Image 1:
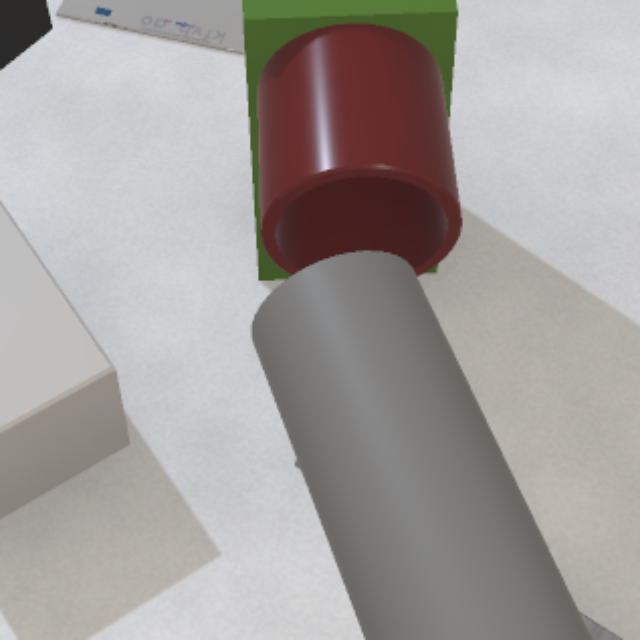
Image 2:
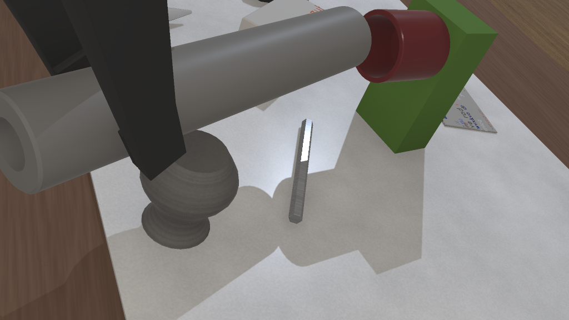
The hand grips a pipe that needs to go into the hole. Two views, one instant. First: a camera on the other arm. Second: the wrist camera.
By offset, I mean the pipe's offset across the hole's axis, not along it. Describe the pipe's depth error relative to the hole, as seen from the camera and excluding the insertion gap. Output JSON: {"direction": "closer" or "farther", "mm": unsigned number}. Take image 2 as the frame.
{"direction": "farther", "mm": 3.2}
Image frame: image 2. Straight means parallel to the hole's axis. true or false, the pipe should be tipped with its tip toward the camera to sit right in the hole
true
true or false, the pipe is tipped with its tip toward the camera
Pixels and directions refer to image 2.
false
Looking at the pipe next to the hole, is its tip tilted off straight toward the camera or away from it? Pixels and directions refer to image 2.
Its tip is tilted off away from the camera.
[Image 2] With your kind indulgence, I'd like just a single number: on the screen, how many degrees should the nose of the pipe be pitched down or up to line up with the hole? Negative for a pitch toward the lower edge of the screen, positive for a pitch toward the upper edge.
-10°
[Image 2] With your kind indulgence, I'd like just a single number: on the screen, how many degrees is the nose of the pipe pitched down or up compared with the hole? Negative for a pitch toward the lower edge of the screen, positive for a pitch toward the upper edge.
+10°
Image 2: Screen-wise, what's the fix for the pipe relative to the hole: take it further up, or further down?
Take it further down on the screen.
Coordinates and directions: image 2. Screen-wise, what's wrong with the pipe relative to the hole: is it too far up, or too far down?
It's too far up on the screen.
